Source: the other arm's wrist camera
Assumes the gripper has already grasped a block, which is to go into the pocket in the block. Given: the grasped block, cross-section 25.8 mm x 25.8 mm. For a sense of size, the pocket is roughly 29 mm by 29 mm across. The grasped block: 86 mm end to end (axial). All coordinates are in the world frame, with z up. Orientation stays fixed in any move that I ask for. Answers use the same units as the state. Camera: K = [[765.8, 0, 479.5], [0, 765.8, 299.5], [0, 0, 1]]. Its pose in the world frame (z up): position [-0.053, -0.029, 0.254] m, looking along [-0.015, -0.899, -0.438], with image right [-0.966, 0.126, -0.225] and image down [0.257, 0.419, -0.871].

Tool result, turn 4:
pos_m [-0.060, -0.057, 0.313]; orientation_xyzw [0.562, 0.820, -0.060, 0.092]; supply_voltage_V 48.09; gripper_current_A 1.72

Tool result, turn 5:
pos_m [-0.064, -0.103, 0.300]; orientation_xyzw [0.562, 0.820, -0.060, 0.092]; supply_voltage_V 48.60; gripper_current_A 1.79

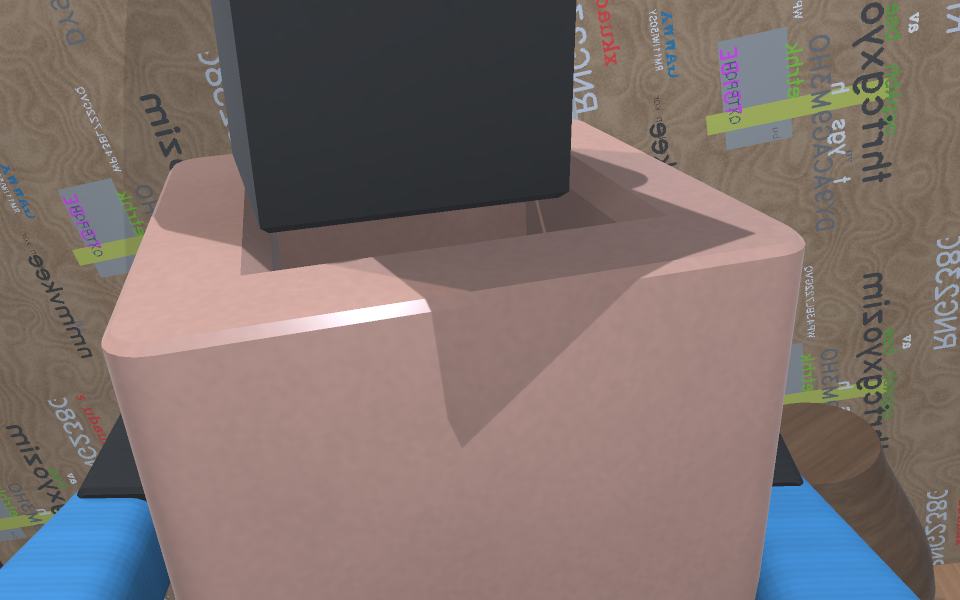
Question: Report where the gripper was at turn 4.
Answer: [-0.060, -0.057, 0.313]

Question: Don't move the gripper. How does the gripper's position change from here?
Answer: [0.000, 0.000, 0.000]
